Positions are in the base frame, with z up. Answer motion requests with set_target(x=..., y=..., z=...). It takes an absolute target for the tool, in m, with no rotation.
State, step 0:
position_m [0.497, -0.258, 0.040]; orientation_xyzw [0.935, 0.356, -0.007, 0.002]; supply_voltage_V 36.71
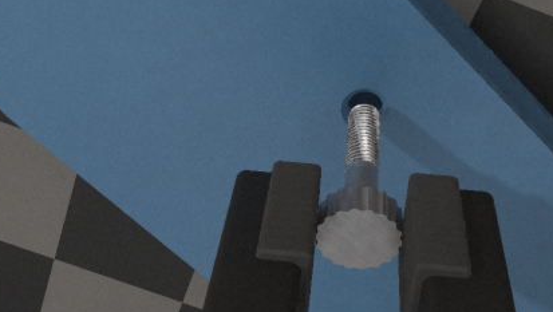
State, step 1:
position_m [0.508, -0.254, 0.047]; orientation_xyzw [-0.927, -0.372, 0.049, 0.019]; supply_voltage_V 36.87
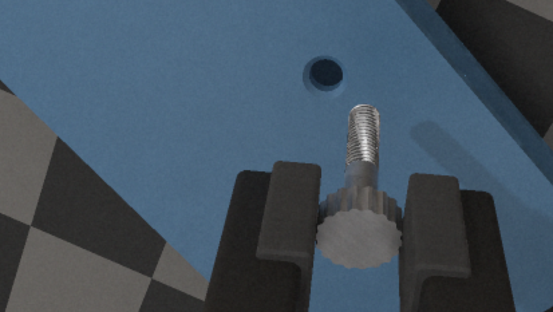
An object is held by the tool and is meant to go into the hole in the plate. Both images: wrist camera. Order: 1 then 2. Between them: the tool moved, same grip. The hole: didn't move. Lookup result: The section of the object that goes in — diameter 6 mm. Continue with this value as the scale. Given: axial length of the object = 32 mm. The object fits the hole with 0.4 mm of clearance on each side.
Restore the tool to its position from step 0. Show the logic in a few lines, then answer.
Now at [0.508, -0.254, 0.047]
Move by [-0.011, -0.004, -0.007]
x: 0.508 - 0.011 = 0.497
y: -0.254 - 0.004 = -0.258
z: 0.047 - 0.007 = 0.040
Answer: set_target(x=0.497, y=-0.258, z=0.040)
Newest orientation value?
[-0.927, -0.372, 0.049, 0.019]
